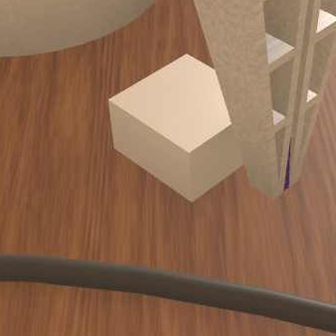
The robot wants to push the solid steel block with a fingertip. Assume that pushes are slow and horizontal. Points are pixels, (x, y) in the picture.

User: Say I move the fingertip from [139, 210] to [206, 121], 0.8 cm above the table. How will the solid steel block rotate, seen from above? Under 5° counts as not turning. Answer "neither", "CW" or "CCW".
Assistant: CCW
